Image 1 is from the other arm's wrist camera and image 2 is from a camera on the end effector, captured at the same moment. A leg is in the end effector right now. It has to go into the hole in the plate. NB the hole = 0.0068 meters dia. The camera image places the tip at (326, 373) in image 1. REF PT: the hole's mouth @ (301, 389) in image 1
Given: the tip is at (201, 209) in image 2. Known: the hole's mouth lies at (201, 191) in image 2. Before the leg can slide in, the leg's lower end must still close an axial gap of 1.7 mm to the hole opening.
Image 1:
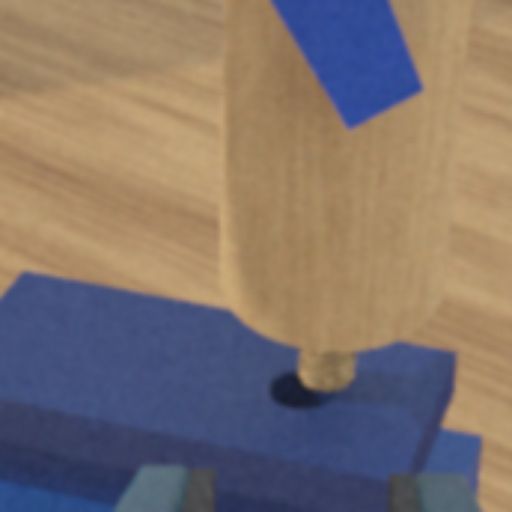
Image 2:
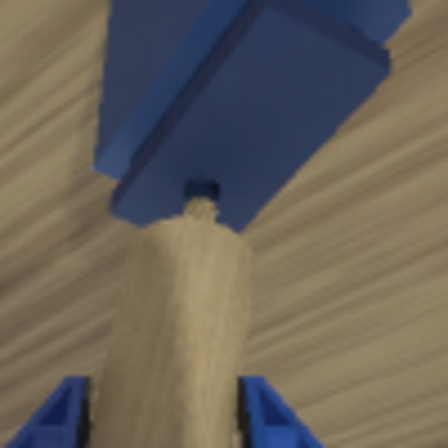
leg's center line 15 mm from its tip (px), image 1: (332, 263)
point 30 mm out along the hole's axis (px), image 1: (305, 140)
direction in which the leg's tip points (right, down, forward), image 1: [-0.03, 0.79, 0.61]
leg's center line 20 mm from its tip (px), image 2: (186, 292)
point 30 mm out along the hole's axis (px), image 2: (199, 322)
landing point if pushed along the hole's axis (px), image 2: (201, 202)
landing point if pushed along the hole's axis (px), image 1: (326, 386)

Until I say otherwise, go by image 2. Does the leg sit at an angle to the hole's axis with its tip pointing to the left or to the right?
right

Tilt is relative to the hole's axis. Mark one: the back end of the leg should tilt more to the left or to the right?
right

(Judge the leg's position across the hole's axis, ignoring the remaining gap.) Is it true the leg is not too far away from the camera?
No

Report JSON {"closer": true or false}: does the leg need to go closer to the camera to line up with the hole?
{"closer": true}

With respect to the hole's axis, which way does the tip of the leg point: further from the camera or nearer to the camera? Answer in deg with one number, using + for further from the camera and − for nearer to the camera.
0
